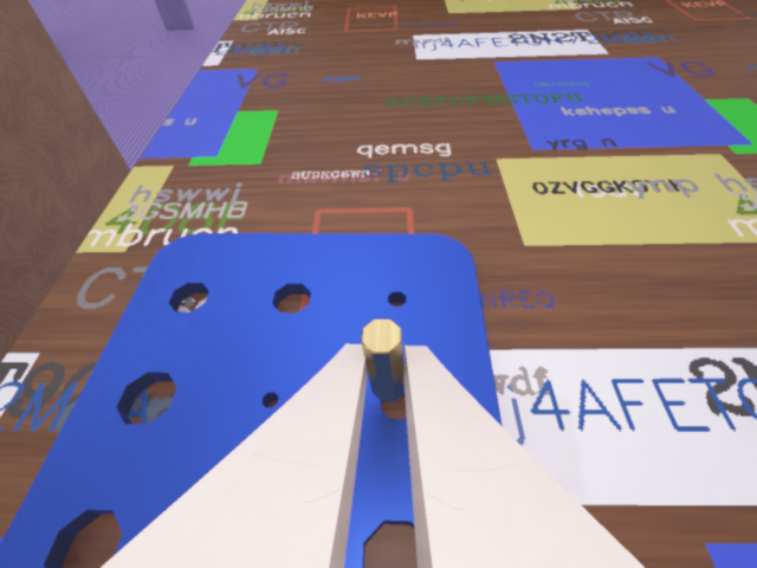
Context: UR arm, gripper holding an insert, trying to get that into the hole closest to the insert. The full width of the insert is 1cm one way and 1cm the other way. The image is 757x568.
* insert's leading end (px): (388, 386)
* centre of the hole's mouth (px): (397, 402)
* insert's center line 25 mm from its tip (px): (382, 343)
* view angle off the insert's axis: 25 degrees
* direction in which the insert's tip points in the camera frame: [0.09, 0.65, 0.75]
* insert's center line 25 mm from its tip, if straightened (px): (388, 345)
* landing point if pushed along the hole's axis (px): (388, 399)
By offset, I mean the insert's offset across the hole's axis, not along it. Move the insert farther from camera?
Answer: No
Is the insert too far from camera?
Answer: Yes
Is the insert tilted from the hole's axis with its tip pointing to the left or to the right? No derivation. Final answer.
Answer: right
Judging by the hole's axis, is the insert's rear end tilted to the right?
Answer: no
